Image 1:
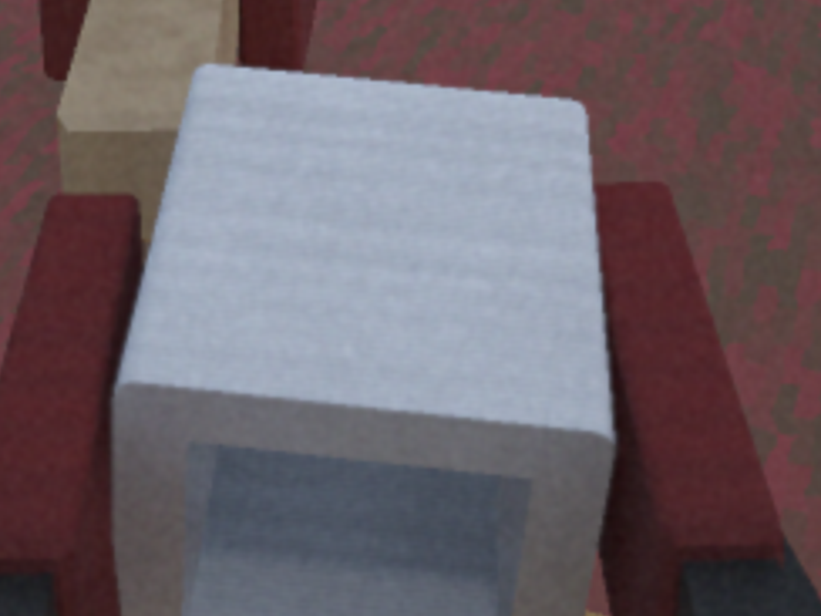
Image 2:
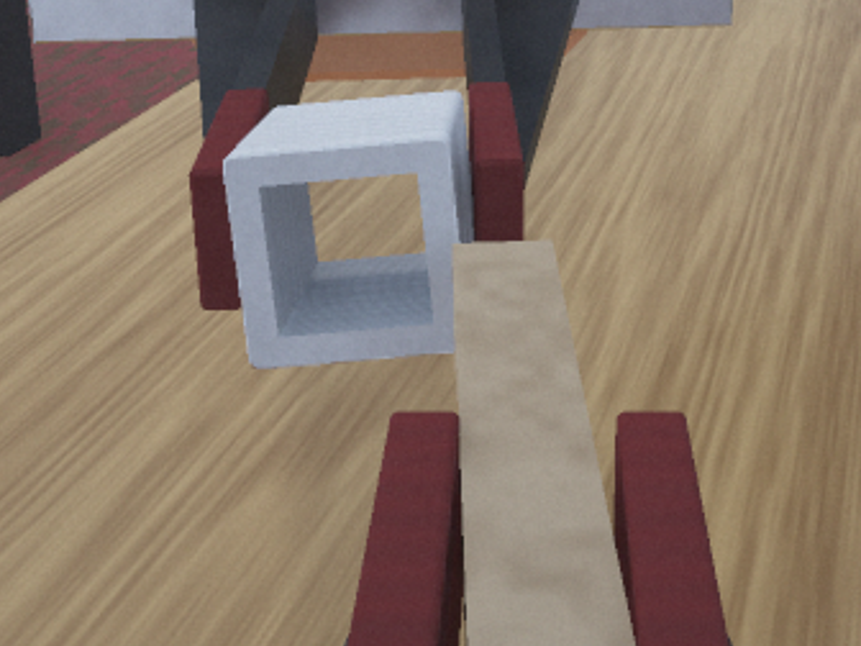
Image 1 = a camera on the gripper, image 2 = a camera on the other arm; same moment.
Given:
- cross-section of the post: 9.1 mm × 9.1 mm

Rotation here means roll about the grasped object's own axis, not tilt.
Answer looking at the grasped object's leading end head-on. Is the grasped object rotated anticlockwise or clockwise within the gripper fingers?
anticlockwise

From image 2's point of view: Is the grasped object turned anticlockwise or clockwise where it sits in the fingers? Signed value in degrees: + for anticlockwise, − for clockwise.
4.6

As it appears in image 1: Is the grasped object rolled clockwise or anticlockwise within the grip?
clockwise
